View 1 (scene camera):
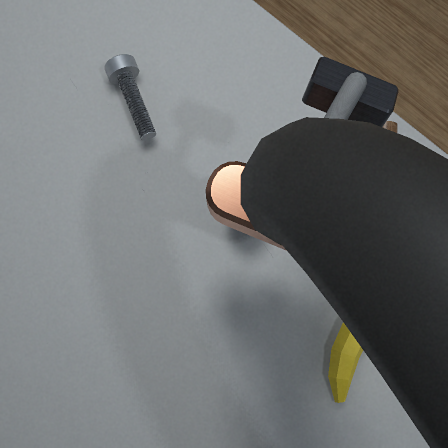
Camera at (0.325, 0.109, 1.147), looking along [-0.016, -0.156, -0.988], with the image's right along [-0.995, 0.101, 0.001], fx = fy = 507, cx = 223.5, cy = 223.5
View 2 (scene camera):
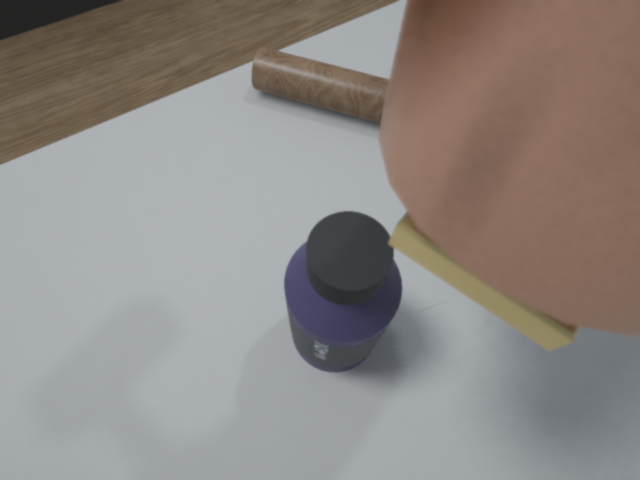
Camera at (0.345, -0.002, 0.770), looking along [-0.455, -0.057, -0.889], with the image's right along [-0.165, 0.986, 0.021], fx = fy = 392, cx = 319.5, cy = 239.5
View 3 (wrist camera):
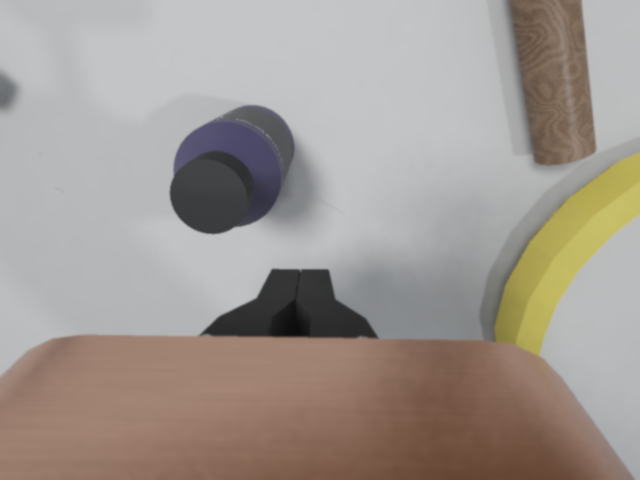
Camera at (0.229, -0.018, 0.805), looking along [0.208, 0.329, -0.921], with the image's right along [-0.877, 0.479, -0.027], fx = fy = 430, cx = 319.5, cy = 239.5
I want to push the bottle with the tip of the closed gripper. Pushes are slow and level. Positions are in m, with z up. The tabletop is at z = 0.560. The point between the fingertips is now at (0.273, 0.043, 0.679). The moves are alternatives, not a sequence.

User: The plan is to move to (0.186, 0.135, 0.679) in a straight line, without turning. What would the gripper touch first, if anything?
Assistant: Nothing

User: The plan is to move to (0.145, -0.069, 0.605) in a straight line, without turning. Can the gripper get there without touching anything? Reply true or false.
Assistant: true

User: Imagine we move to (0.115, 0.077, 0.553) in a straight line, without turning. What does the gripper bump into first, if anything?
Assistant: The rod
